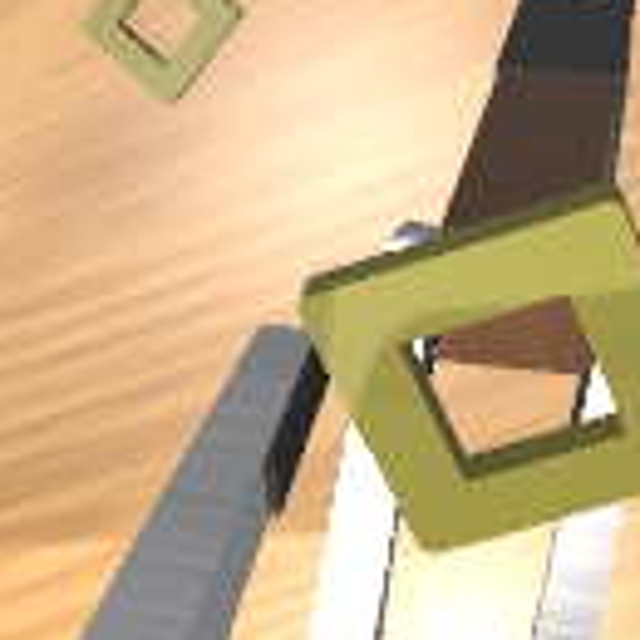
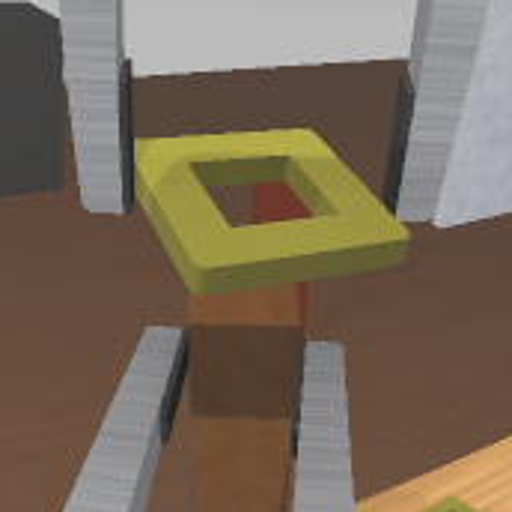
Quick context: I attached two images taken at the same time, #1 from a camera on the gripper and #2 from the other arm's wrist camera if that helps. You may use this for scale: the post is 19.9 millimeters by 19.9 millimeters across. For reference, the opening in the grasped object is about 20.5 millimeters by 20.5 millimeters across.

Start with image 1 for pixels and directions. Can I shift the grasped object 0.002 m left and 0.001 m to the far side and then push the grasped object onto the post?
No. Swing the grasped object's rear end 6 degrees left, pivoting on its leading end. Turn it 23 degrees clockwise, as seen from its rear end. Then make that move, and push it straight on.
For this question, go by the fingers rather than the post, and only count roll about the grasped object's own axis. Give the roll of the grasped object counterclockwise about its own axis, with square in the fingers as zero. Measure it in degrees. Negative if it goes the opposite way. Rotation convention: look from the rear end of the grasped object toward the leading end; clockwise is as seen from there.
23
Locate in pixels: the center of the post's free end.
[514, 303]
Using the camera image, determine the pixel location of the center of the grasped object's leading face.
[514, 366]
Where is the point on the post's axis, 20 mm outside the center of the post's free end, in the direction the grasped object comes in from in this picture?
[495, 384]
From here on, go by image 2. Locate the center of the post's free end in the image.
[243, 290]
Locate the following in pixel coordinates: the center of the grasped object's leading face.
[257, 215]
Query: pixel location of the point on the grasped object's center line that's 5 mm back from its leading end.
[261, 191]
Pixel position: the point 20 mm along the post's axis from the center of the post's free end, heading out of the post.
[247, 198]
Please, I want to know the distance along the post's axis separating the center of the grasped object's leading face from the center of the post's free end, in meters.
0.016 m
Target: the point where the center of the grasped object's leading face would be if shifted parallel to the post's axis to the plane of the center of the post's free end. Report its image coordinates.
[253, 289]
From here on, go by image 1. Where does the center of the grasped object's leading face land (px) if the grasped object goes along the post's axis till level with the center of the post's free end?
[528, 301]
